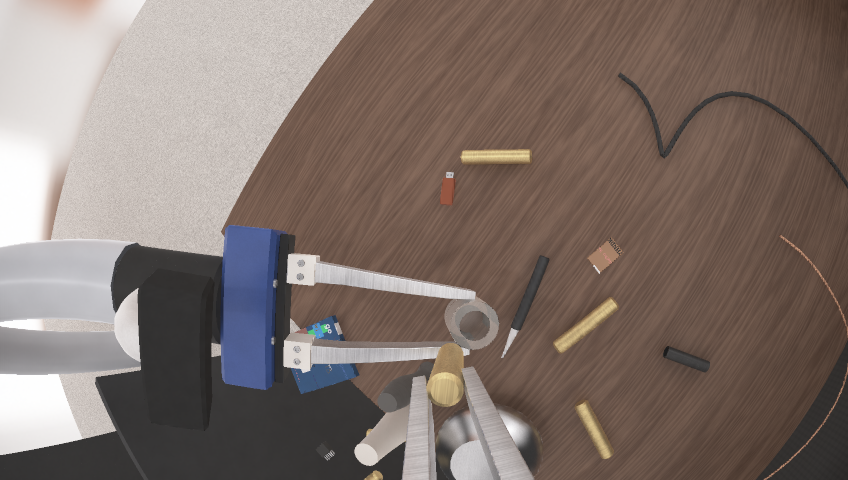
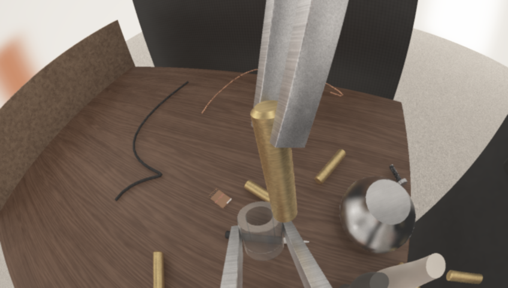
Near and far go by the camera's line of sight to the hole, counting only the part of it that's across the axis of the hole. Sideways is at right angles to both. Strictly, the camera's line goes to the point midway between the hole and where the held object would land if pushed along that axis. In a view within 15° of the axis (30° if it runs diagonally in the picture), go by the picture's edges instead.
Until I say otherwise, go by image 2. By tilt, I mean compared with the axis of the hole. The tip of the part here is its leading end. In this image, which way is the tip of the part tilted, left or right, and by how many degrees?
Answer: Right, 3.5 degrees
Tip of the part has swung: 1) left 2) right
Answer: 2
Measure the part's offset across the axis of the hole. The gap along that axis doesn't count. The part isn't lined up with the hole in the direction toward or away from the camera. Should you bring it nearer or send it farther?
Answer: Farther
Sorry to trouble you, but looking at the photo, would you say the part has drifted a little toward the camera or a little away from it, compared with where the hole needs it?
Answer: toward
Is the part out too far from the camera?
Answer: No
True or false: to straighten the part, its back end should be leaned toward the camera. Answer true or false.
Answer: false
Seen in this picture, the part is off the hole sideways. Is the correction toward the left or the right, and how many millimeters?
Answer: Toward the left, 16.9 mm
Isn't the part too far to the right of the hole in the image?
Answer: Yes
